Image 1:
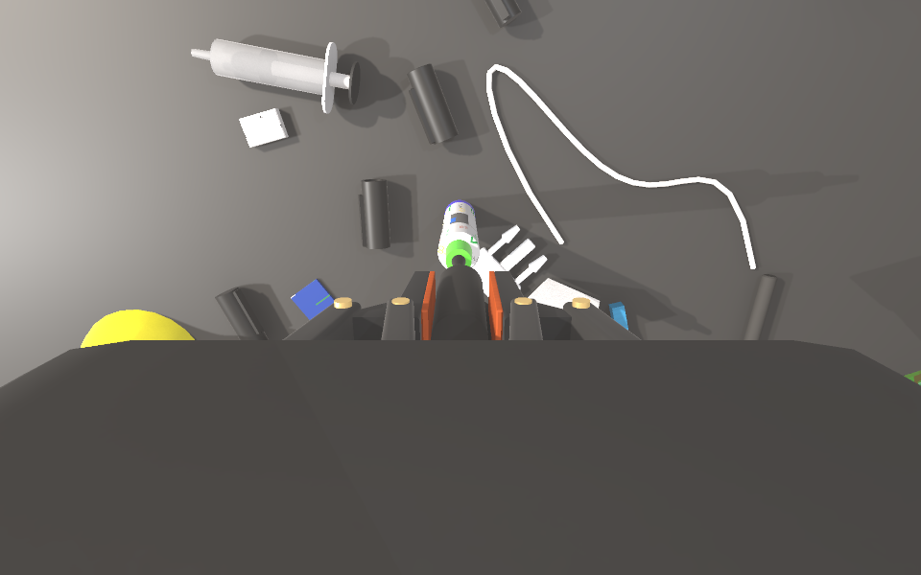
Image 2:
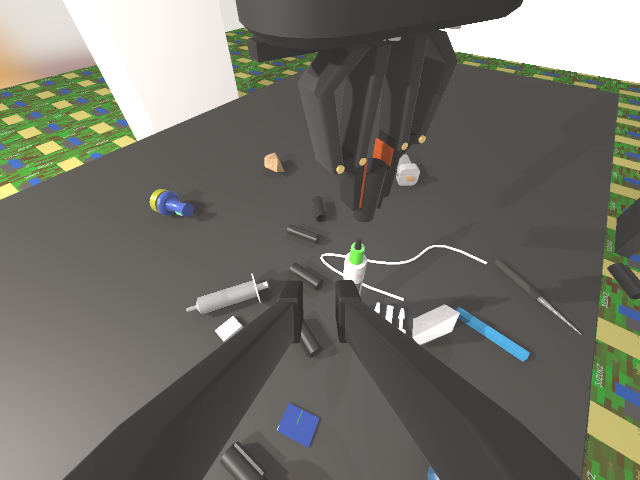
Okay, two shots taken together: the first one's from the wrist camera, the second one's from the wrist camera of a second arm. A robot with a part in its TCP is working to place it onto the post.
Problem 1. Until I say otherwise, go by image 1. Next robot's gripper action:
Tilt the part's rear end 4° nearer to the camera, pivoting on its leading end. Move the part 0.8 mm to the left and 0.5 mm further from the camera. Then push it straight on.
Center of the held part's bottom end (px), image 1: (460, 285)
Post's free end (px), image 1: (458, 268)
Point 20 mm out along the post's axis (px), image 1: (458, 282)
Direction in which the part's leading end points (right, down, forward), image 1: [0.00, -0.37, 0.93]
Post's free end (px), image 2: (359, 238)
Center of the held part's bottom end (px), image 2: (363, 214)
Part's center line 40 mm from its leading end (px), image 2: (372, 170)
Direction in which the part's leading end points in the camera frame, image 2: [-0.03, 0.63, 0.78]
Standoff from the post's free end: 26.1 mm
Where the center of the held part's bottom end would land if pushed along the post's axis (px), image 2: (359, 237)
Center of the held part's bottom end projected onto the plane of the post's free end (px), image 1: (460, 267)
